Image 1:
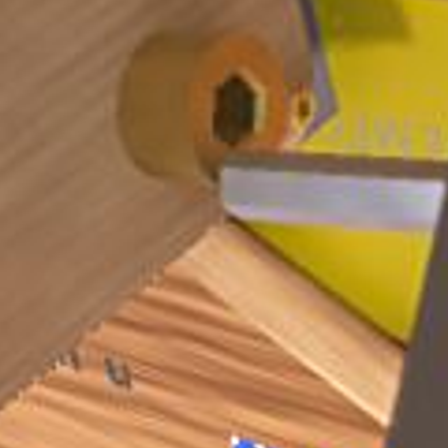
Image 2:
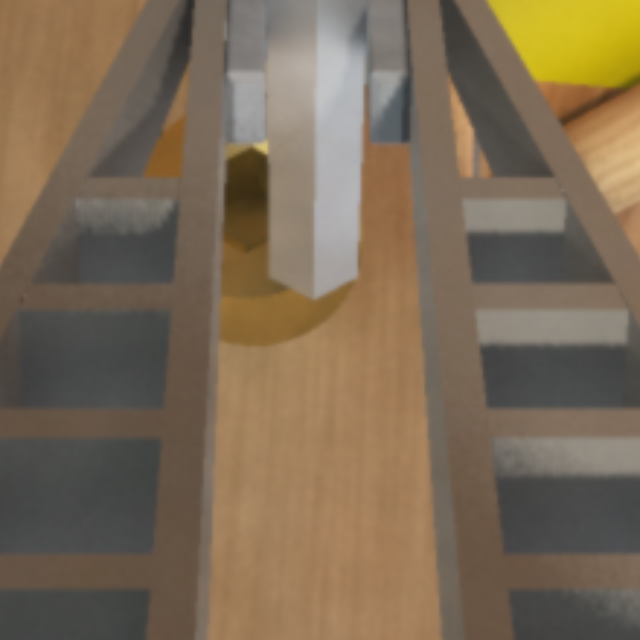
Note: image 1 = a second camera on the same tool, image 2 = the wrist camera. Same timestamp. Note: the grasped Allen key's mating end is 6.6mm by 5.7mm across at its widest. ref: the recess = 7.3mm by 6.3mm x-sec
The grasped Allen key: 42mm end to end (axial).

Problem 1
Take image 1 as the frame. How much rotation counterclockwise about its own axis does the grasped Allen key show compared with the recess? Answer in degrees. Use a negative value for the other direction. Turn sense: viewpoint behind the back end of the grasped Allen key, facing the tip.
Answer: 4
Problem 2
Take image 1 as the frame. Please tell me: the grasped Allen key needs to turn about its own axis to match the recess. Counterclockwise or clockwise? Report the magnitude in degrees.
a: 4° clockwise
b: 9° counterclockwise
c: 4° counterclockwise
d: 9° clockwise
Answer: a
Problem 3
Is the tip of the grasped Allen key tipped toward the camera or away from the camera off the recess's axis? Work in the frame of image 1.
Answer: Toward
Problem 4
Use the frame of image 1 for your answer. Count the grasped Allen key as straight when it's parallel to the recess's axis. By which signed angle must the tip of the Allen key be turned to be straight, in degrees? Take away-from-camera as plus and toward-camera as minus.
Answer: +9°
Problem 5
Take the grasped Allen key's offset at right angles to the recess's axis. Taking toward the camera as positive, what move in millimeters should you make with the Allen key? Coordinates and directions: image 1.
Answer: -1.9 mm
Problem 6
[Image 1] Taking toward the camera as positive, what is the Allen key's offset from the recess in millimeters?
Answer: 1.9 mm
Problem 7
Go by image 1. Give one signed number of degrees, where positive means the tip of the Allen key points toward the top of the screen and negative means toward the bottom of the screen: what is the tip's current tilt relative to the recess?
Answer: -2
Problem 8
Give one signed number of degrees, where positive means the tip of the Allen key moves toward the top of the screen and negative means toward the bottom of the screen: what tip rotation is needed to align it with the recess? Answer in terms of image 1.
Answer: 2
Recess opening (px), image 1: [239, 111]
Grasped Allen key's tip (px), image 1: [234, 183]
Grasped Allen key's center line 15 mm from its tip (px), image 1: [379, 193]
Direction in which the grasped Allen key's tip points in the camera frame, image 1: [-0.89, -0.05, 0.45]
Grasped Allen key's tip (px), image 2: [313, 258]
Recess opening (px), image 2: [249, 192]
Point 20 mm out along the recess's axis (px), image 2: [226, 59]
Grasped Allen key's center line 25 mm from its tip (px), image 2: [316, 35]
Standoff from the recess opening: 1.8 mm
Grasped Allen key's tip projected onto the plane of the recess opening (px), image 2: [314, 268]
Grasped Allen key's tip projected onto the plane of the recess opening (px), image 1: [219, 181]
